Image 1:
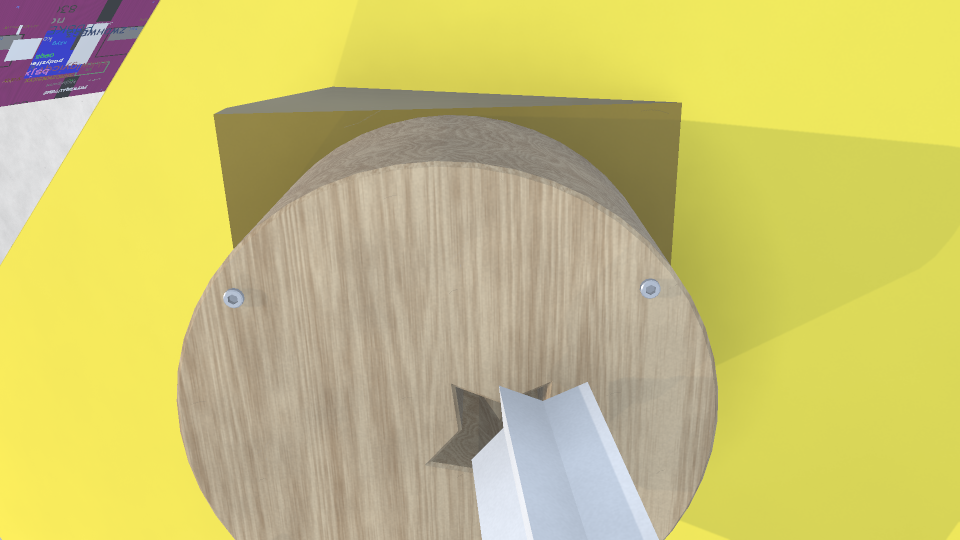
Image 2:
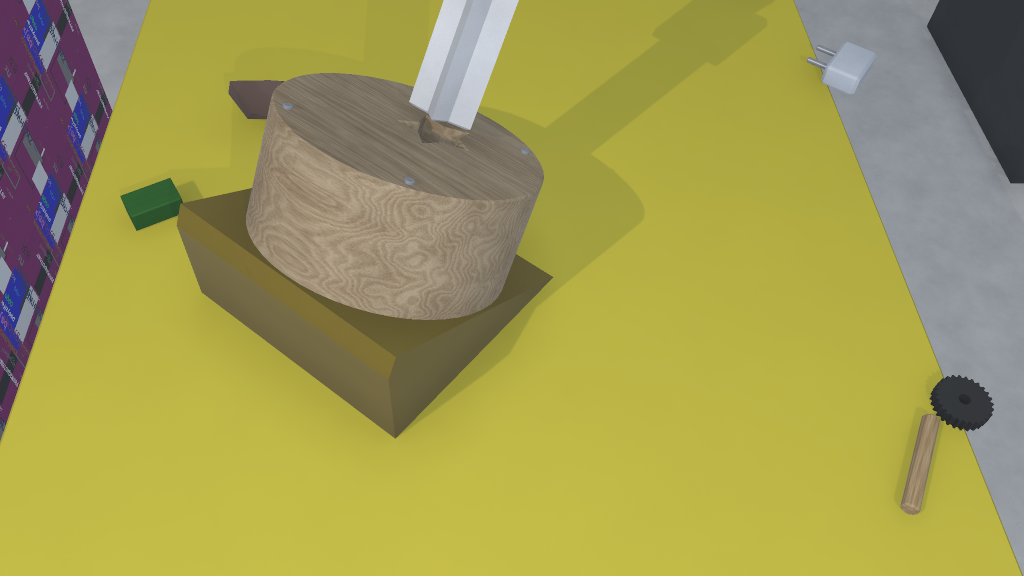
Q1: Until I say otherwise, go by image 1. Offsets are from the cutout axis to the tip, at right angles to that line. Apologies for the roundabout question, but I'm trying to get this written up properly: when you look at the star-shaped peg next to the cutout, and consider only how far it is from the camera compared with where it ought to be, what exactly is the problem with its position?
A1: It's too close to the camera
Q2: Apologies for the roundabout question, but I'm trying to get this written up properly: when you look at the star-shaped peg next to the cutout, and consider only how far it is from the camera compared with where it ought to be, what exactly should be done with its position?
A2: Move it farther from the camera
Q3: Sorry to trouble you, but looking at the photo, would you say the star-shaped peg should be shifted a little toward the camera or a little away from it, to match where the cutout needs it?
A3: away
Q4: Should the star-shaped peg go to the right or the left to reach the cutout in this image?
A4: The left
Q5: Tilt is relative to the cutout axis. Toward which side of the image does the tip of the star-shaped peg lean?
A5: Left
